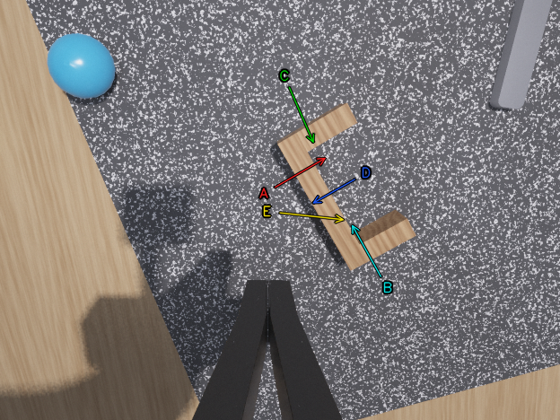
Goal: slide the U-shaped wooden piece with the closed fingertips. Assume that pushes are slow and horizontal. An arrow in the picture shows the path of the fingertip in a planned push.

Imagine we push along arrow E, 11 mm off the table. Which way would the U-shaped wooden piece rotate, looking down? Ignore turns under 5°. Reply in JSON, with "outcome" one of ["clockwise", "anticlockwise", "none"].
{"outcome": "anticlockwise"}

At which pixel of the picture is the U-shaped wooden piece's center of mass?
(335, 193)
